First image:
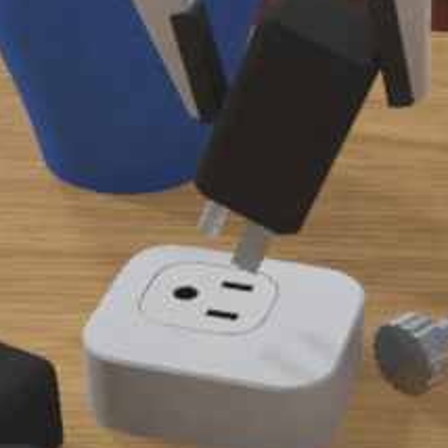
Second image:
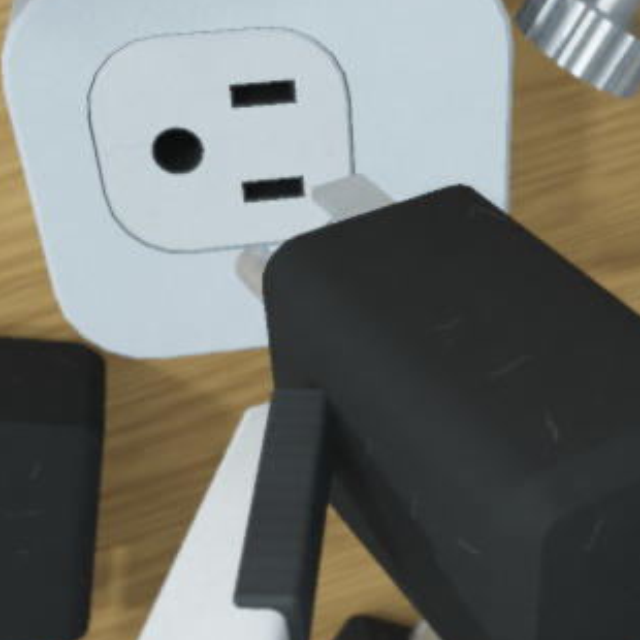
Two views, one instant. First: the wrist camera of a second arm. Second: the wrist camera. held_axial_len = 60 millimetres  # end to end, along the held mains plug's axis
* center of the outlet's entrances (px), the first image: (209, 297)
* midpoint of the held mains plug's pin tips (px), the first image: (230, 243)
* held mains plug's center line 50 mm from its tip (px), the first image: (313, 61)
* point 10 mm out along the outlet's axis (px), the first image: (208, 260)
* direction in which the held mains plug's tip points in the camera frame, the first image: [-0.39, 0.62, 0.69]
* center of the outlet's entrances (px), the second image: (226, 146)
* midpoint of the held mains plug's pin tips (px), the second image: (298, 246)
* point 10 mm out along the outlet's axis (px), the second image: (231, 185)
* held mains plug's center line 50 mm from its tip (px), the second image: (563, 502)
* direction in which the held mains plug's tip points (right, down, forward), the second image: [-0.54, -0.55, 0.63]
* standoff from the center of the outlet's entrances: 18.3 mm
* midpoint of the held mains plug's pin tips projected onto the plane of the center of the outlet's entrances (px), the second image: (284, 172)
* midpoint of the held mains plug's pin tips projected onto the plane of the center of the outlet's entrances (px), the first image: (231, 310)
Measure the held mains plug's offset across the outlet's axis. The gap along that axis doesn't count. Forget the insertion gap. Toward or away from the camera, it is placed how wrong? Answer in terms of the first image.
Too much toward the camera
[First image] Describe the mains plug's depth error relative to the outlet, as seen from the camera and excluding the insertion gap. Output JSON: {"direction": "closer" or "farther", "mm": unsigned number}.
{"direction": "closer", "mm": 5.9}
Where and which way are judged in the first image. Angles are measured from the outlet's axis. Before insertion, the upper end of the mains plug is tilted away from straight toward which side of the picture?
Right
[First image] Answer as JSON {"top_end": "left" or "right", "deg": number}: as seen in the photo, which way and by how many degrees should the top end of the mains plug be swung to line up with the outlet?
{"top_end": "left", "deg": 20}
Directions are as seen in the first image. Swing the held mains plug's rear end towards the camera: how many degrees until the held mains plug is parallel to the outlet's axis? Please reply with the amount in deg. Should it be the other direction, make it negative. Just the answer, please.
-8
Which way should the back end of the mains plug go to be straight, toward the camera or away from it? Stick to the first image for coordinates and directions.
Away from the camera, by 8°.
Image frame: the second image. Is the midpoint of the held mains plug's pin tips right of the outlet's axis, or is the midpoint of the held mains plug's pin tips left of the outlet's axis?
right
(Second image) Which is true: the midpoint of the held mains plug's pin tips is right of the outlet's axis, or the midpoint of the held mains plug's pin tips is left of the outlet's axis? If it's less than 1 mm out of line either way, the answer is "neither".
right
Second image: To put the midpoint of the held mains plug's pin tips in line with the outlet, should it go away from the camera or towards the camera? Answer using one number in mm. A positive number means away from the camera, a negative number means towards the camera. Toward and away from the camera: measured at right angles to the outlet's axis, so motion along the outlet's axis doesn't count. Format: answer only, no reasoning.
-4.5
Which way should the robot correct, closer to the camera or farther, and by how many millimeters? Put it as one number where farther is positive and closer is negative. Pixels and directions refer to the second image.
-4.5 mm
